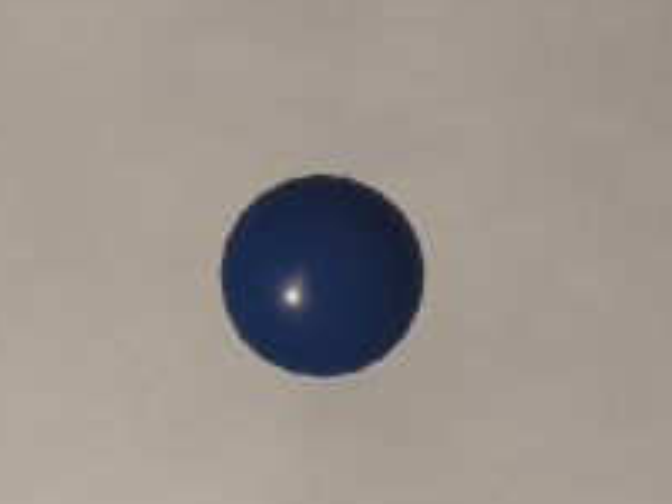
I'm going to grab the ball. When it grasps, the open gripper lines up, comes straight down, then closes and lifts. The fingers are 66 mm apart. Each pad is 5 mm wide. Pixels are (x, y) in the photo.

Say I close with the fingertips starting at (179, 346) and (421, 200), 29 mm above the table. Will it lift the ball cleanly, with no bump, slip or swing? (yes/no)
yes
